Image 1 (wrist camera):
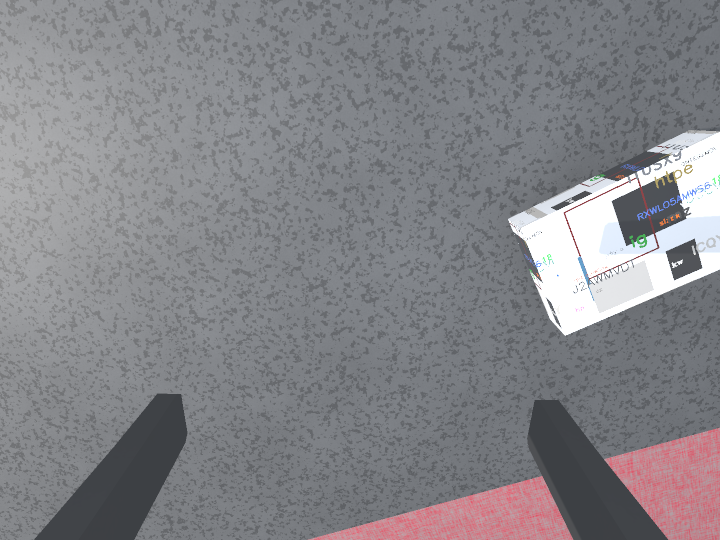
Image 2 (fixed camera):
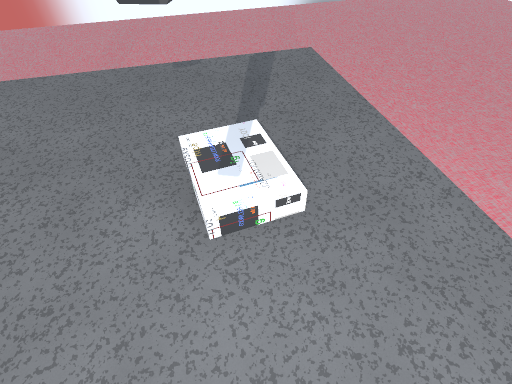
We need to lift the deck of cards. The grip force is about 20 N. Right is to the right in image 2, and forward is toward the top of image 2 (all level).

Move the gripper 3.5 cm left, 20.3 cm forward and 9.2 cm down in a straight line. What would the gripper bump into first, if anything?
Nothing
